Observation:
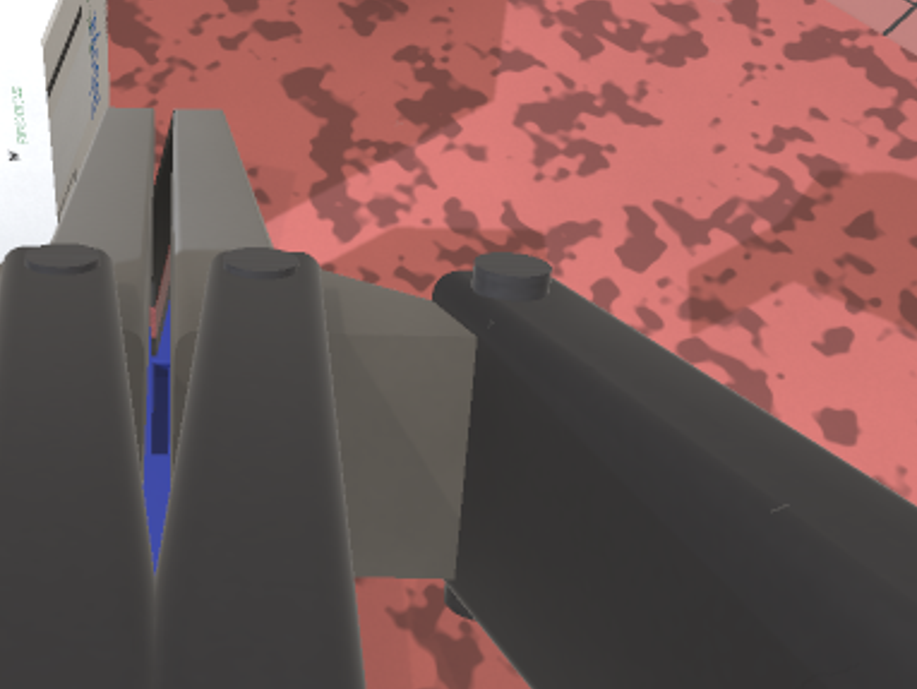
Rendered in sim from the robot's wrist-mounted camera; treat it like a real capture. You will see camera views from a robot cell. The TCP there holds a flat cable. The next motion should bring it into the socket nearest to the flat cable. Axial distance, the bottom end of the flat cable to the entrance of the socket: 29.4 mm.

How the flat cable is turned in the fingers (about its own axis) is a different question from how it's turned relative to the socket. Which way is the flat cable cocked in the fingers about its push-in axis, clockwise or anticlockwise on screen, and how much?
clockwise, 10.2°
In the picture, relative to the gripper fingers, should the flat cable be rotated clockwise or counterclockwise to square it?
It should be rotated counterclockwise.
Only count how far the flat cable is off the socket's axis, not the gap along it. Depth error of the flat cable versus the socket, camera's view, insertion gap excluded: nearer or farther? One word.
nearer
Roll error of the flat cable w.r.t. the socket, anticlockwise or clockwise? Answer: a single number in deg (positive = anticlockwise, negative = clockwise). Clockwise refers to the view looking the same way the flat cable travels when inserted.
-10.2
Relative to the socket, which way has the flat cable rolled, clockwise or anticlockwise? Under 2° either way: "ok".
clockwise
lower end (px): (164, 311)
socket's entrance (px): (161, 406)
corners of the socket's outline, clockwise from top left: (155, 362), (169, 362), (168, 452), (153, 452)
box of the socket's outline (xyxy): [153, 362, 169, 452]
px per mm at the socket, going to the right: 7.5
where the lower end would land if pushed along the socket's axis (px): (161, 430)
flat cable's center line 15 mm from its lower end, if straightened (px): (166, 235)
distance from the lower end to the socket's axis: 3.5 mm
